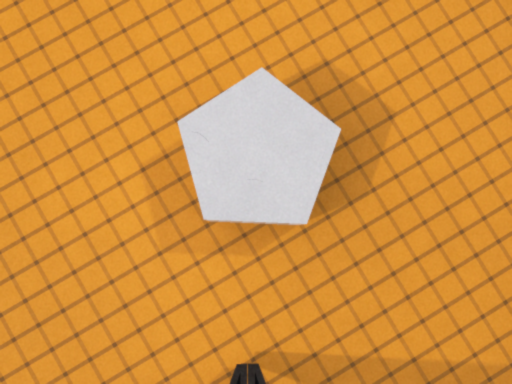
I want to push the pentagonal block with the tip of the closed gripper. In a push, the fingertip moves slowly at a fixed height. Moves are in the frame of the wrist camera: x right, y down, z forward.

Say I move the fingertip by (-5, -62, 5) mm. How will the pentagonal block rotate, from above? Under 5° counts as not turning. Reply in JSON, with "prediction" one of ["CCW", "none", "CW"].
{"prediction": "CW"}

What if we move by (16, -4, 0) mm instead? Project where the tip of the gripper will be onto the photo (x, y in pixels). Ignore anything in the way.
(297, 355)
